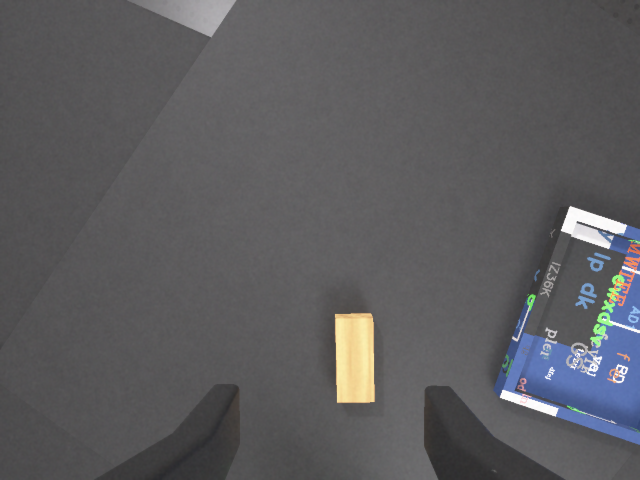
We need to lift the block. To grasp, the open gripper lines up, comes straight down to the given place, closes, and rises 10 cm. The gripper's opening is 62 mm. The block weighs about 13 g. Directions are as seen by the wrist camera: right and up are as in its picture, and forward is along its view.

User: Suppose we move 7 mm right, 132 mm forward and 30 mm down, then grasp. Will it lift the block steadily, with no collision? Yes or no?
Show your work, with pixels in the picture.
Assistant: Open fingertips: (291, 370) and (380, 370)
Their height above the table: 16 mm
Way in: clear.
Between the pads: nothing. They close 2 mm short of it.
Answer: No
